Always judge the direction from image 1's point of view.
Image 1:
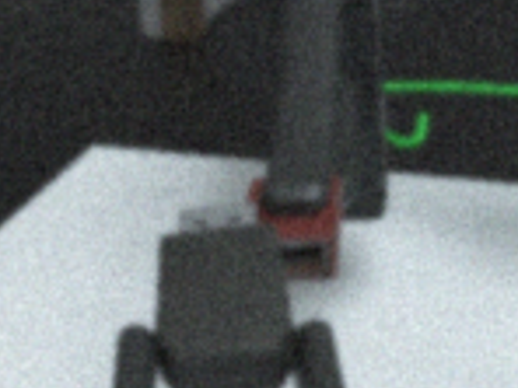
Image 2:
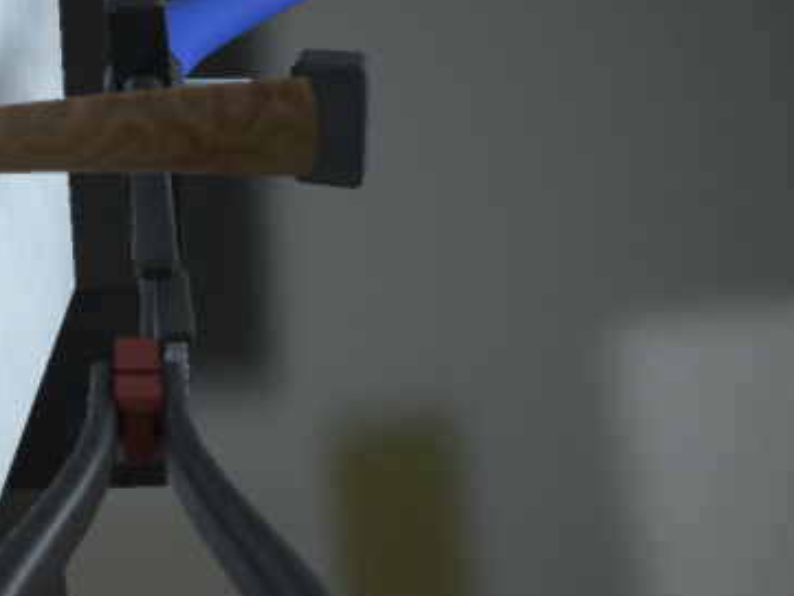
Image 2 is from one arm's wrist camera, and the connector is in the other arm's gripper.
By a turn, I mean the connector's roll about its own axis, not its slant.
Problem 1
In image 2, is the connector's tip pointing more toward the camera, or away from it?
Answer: toward
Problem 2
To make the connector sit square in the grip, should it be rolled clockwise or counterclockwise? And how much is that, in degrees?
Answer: clockwise, 5°
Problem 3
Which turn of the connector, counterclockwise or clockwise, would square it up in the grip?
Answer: clockwise
